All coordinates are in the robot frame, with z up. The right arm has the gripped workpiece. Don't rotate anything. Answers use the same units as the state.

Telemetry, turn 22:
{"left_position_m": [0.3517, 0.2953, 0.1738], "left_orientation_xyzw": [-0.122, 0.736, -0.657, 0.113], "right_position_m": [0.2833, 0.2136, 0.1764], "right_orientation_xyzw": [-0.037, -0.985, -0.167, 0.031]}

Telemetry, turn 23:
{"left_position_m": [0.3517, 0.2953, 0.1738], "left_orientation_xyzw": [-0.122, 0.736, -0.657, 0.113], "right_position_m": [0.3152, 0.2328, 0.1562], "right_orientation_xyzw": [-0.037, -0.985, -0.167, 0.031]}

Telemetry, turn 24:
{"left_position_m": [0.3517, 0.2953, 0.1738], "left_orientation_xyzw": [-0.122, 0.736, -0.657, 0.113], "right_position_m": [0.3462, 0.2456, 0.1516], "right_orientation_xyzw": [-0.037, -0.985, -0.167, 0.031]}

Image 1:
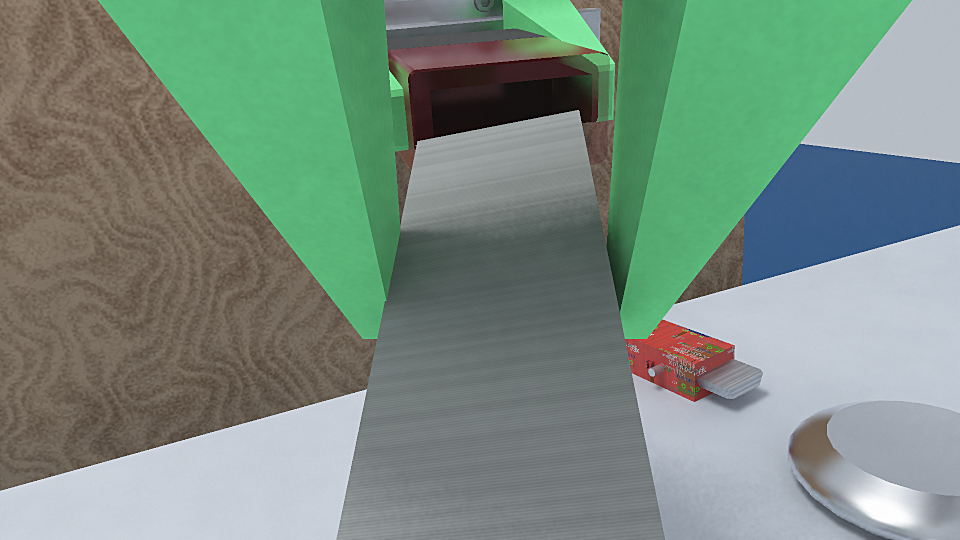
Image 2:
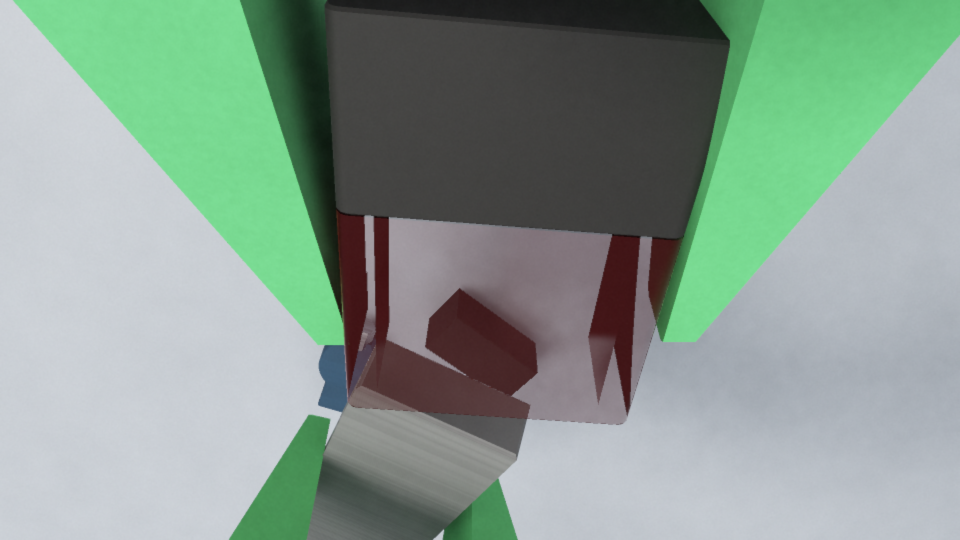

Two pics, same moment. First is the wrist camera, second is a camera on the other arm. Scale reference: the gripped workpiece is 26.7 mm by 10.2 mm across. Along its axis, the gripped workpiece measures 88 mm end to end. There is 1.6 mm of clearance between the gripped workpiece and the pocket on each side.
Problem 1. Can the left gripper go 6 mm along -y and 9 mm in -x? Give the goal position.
[0.3427, 0.2893, 0.1738]
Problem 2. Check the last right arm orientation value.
[-0.037, -0.985, -0.167, 0.031]
